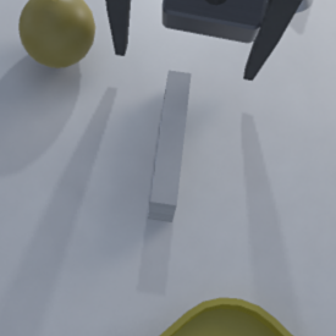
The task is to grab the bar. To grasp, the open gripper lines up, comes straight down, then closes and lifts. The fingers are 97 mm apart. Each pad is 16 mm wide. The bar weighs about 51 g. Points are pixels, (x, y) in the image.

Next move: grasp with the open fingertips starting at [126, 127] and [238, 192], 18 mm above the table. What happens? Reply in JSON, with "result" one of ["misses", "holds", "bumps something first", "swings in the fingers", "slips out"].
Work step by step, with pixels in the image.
Way in: clear.
The fingers overlap it by 8 mm from their tips.
Width at the pads: 27 mm
Once gripped, the pads press on it head-on.
Weight: about 51 g
Center of mass: [170, 143], 12 mm horizontally from the middle of where it's gripped
The pads can hold that.
Answer: {"result": "holds"}
